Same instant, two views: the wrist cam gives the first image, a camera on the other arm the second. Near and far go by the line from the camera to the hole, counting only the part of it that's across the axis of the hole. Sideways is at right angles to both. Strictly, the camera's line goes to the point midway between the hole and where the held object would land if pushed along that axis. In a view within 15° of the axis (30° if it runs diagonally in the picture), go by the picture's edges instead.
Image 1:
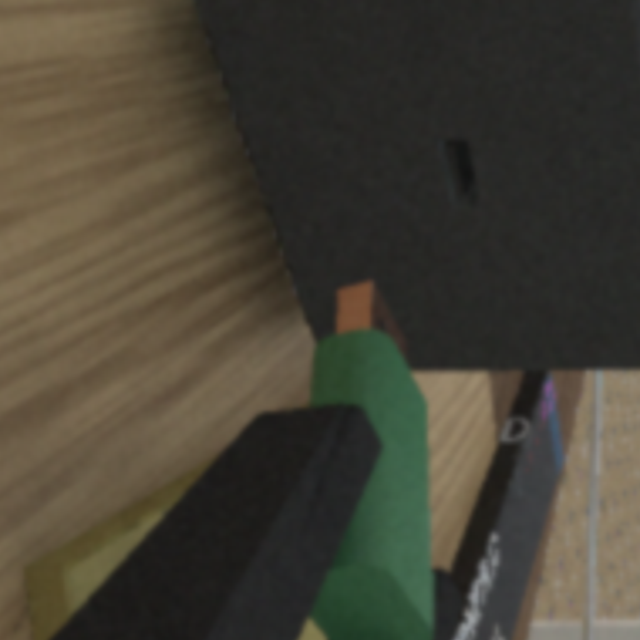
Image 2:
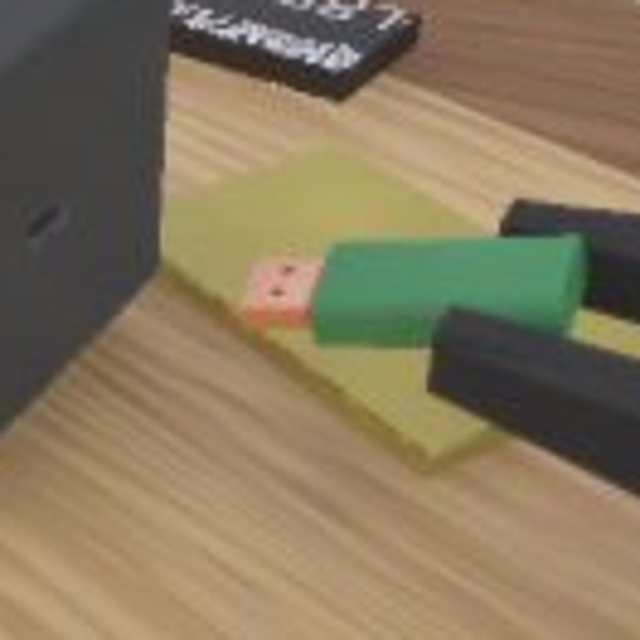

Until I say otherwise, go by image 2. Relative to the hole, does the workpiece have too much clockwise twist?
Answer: No.
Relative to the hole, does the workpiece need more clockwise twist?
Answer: Yes.
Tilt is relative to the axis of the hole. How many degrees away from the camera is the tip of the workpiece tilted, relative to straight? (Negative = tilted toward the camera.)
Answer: 3°
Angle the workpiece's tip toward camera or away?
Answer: toward
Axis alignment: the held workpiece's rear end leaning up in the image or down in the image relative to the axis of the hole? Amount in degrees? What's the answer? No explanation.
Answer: Up, 16°
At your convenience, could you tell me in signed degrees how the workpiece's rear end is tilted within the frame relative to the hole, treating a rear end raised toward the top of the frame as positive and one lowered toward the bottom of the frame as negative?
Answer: +16°
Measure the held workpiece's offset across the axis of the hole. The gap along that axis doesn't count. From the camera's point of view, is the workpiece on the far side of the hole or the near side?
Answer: The far side
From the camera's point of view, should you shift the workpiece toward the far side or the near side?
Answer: The near side
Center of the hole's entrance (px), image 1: [459, 173]
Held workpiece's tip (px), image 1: [373, 316]
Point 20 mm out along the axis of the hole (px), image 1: [425, 243]
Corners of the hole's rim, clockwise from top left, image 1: [436, 139], [467, 139], [481, 206], [451, 206]
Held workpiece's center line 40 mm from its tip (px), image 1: [368, 557]
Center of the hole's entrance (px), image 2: [49, 223]
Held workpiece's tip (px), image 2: [250, 293]
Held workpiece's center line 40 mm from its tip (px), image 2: [516, 292]
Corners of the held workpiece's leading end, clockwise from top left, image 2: [258, 258], [264, 282], [241, 329], [235, 305]
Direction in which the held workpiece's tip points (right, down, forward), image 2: [-0.89, -0.08, 0.45]
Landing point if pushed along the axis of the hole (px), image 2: [57, 236]
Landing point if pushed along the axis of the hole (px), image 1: [439, 187]
